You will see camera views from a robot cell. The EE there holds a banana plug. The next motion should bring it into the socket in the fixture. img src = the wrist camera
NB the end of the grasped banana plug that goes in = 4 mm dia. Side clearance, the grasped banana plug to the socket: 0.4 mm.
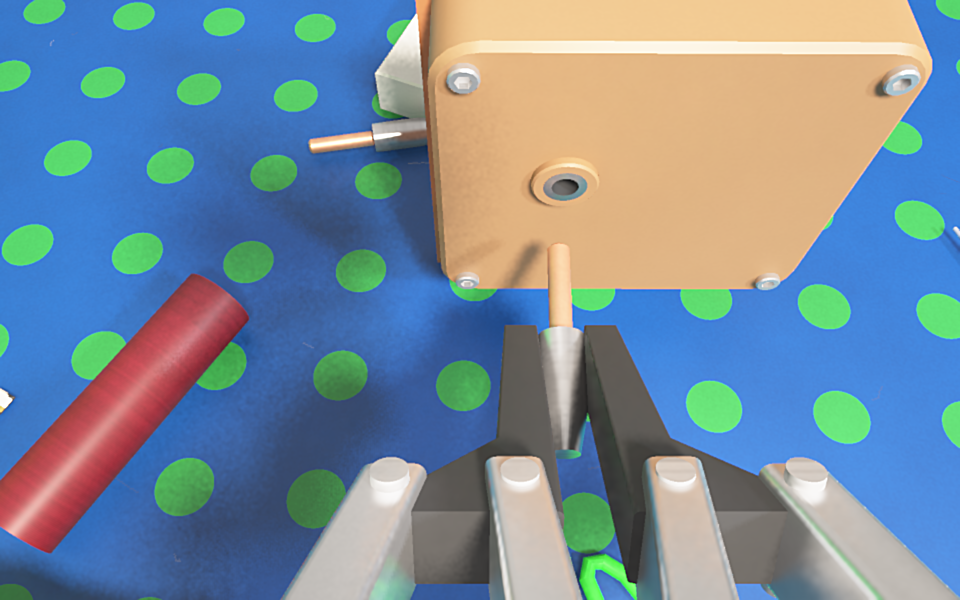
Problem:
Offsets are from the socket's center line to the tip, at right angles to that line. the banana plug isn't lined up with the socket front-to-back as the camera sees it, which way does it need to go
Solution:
forward, toward the camera

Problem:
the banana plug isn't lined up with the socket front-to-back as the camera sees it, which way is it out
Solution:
back, away from the camera

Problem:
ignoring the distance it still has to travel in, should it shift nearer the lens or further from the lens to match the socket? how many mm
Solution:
nearer the lens, 8.3 mm

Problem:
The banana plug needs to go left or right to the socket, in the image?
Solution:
Right

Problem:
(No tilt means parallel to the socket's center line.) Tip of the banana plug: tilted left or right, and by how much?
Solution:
Right by 2°

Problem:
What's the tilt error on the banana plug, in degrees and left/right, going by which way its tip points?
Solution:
2° right
